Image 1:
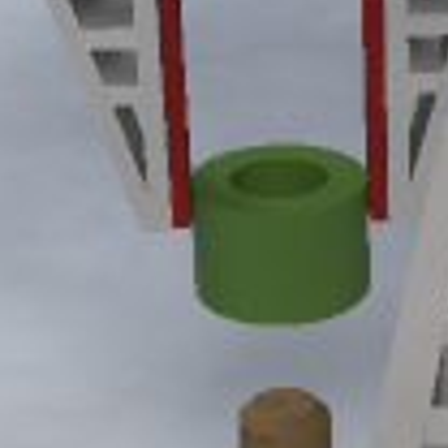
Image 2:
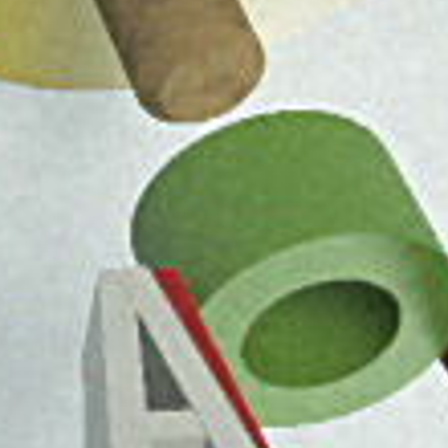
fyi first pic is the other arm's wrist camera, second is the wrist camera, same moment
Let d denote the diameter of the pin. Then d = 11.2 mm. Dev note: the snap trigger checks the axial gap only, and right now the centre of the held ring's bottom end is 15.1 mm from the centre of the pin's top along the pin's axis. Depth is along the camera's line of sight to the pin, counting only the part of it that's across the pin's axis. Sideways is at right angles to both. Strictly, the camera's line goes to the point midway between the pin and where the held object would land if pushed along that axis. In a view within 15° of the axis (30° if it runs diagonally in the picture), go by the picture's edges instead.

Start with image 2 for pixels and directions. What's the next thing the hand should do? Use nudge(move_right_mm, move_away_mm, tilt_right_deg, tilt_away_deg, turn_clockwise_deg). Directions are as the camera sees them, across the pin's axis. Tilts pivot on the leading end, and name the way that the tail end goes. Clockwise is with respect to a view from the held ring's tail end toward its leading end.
nudge(0.2, 0.1, 0, 0, 0)
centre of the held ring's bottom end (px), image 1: (282, 288)
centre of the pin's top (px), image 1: (284, 402)
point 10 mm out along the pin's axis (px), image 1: (281, 327)
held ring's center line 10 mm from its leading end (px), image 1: (280, 210)
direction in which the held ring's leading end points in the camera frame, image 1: [0.04, 0.94, 0.34]
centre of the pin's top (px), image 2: (206, 88)
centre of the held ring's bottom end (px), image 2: (259, 207)
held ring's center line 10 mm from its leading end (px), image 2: (302, 296)
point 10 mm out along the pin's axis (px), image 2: (242, 165)
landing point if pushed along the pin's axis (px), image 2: (203, 88)
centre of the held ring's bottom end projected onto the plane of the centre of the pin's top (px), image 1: (286, 401)

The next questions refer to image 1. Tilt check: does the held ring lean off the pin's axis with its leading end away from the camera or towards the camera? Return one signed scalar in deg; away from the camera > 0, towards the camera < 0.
0
